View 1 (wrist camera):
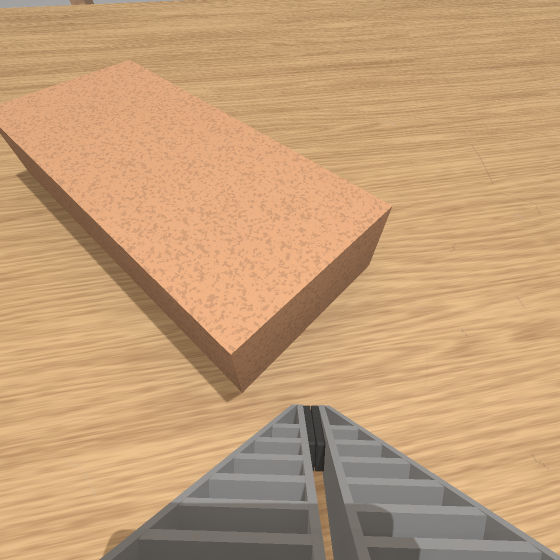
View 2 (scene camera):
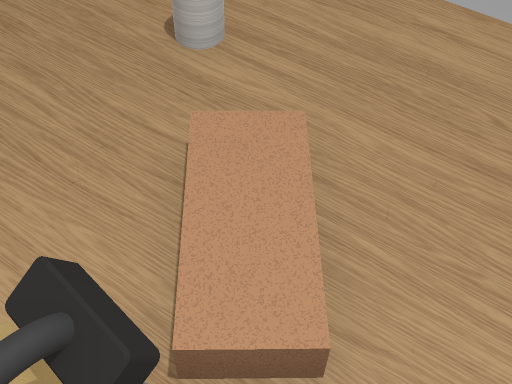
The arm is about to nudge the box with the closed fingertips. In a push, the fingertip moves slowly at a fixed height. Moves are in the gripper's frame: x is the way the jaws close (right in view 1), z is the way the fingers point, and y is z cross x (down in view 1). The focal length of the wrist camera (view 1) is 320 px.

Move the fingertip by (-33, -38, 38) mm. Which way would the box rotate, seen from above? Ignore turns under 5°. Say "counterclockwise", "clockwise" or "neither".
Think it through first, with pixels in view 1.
The push goes from (309, 417) to (225, 272).
In view 1, it goes mostly up.
The center of mass is at (172, 186). Projected to the push's height, it's at (167, 171).
The push's line passes through the center of mass.
Pushing up, through the center of mass, slides it with almost no turn.
Answer: neither
